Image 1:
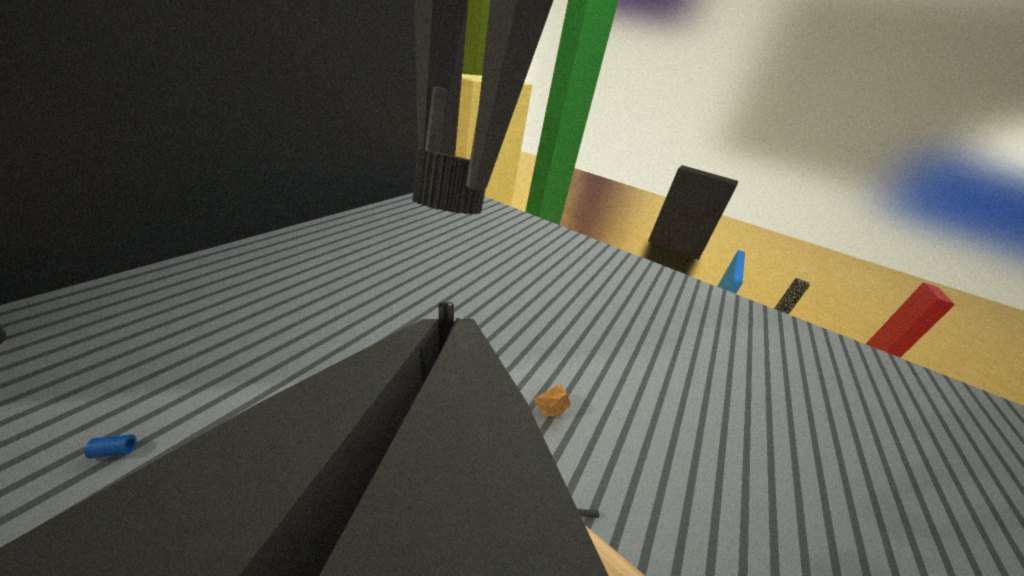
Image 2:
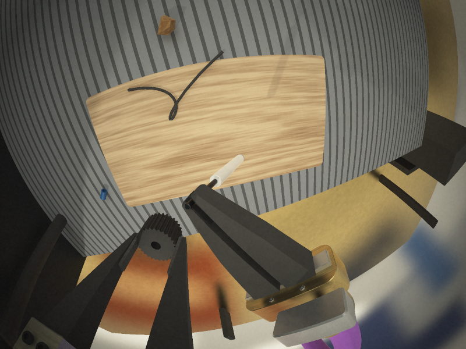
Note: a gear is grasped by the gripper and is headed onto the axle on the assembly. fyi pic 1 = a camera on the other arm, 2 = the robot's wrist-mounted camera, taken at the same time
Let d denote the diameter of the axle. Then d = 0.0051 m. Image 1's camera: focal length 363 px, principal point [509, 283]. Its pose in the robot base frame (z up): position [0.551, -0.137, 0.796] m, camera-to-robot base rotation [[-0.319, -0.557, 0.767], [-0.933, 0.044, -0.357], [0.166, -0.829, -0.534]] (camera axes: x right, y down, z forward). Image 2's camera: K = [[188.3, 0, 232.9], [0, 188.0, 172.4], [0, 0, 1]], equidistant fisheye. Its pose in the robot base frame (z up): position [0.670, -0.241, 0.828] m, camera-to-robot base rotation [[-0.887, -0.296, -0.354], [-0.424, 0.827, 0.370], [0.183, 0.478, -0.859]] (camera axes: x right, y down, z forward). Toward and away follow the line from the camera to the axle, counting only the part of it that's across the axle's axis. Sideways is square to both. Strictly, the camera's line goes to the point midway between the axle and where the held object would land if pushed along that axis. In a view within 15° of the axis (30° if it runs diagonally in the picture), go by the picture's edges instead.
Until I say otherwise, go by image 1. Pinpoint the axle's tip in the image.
[446, 302]
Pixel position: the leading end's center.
[447, 206]
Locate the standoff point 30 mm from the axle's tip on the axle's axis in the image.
[443, 210]
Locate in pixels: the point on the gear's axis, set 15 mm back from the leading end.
[454, 157]
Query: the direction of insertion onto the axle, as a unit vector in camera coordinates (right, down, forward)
[0.01, 0.99, 0.11]
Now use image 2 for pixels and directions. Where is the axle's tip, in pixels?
[187, 207]
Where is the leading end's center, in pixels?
[163, 229]
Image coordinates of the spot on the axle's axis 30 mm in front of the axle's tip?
[164, 228]
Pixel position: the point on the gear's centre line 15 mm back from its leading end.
[155, 245]
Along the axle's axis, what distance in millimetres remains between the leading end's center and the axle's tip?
31.3 mm
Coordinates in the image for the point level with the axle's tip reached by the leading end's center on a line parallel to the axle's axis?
[188, 206]
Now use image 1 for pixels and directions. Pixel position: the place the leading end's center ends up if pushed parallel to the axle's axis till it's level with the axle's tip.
[449, 302]
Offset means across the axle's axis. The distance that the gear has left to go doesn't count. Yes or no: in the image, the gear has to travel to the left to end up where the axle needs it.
Yes
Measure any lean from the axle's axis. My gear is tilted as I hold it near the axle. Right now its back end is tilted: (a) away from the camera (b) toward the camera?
b
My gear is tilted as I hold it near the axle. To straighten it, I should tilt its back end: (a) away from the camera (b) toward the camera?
a
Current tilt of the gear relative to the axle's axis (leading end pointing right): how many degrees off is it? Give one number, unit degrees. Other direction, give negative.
-10
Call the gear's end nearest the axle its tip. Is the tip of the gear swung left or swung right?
It's swung left.
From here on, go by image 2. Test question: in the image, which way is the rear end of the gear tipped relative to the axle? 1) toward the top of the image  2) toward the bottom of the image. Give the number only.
2
